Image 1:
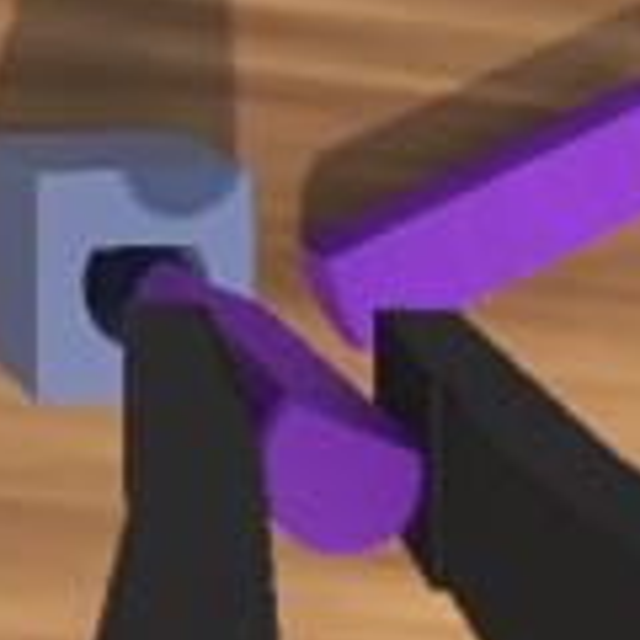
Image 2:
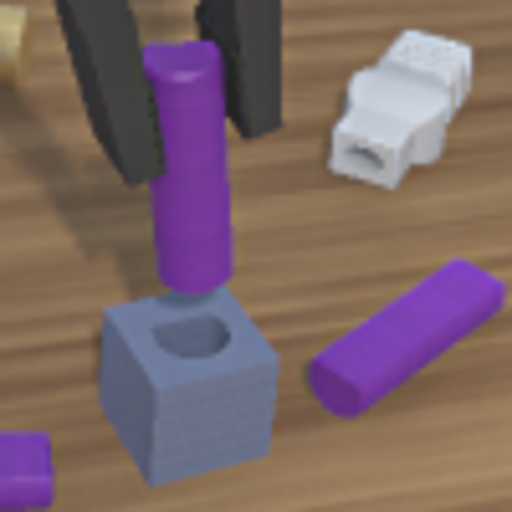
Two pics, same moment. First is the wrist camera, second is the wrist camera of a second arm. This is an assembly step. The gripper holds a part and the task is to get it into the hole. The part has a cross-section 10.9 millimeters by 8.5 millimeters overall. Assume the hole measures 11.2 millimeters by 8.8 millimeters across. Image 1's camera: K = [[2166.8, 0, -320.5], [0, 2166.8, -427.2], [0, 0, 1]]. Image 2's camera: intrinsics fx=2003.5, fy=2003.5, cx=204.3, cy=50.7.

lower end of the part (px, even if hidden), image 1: x=195, y=318
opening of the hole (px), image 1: x=146, y=284
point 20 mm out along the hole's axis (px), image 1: x=240, y=349
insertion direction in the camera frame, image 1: [-0.14, 0.08, 0.99]
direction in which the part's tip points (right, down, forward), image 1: [-0.01, 0.09, 1.00]
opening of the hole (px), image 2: x=190, y=333
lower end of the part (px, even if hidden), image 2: x=195, y=271
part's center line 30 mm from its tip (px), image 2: x=182, y=97
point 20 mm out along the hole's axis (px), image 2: x=200, y=220
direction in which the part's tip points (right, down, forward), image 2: [0.05, 0.83, 0.56]
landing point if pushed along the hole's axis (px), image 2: x=190, y=333
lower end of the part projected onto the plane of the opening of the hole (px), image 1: x=145, y=284

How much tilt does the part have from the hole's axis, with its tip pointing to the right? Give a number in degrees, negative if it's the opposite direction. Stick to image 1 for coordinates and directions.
8

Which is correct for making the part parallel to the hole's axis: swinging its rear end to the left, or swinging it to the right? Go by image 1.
right

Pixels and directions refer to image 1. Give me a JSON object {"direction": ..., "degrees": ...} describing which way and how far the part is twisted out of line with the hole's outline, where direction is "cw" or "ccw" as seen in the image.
{"direction": "cw", "degrees": 22}

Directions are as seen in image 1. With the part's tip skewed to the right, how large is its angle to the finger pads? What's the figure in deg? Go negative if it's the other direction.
-5
